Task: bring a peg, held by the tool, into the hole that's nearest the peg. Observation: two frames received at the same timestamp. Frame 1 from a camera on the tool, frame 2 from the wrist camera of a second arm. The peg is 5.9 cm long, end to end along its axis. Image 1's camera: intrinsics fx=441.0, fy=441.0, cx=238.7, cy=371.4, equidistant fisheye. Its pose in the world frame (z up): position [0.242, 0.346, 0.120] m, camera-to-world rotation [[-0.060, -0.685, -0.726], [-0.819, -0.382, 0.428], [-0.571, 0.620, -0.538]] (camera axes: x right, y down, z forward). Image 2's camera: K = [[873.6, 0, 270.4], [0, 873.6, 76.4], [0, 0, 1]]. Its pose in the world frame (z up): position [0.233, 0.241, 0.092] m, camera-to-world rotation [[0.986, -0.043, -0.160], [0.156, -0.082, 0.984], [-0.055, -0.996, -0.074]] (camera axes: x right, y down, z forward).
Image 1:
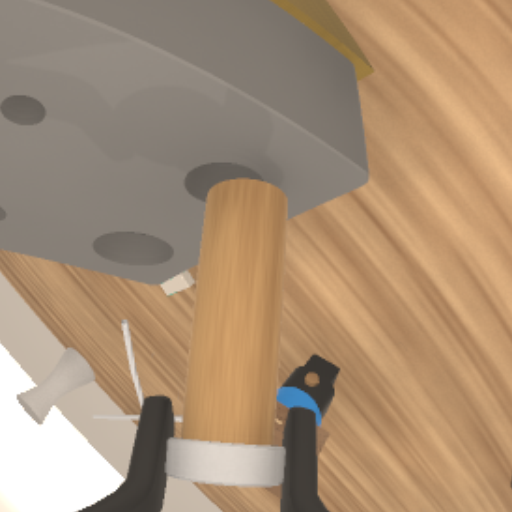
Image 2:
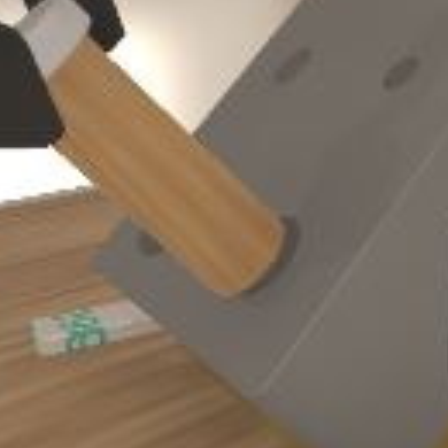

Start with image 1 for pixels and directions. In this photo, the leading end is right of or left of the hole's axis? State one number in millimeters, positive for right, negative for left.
5.4
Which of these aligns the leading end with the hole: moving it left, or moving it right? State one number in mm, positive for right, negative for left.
-5.4
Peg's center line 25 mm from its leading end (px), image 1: (238, 307)
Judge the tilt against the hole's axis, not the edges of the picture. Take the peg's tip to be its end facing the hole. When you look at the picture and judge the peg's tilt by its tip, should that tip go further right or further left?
The tip should go further left.
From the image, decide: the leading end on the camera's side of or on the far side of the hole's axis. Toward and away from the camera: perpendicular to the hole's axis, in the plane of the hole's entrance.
Camera's side
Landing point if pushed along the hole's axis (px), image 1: (248, 180)
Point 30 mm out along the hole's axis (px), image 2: (156, 159)
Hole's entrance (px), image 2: (264, 255)
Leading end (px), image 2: (248, 256)
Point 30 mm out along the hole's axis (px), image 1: (216, 308)
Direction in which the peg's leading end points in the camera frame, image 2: [0.65, 0.68, 0.34]
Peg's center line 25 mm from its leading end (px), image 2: (155, 170)
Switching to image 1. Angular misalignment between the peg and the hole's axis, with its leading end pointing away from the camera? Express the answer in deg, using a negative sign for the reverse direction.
0
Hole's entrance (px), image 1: (224, 185)
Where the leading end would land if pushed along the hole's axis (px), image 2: (267, 273)
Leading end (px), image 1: (247, 200)
